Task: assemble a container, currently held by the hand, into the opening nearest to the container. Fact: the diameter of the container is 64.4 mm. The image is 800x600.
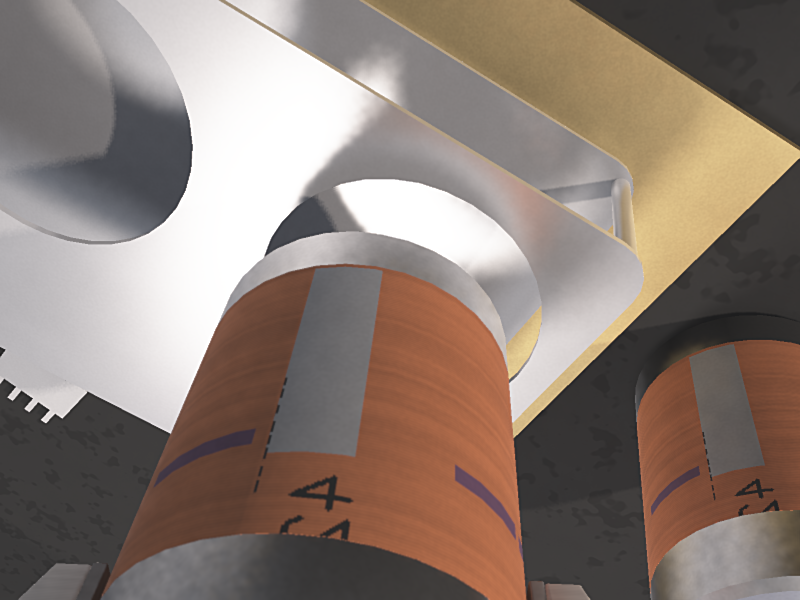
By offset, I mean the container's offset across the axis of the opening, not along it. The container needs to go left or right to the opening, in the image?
Right
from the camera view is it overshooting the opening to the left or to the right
to the left
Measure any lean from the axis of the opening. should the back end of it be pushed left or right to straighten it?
left
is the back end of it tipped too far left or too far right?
right
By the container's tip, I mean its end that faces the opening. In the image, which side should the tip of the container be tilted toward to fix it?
Right
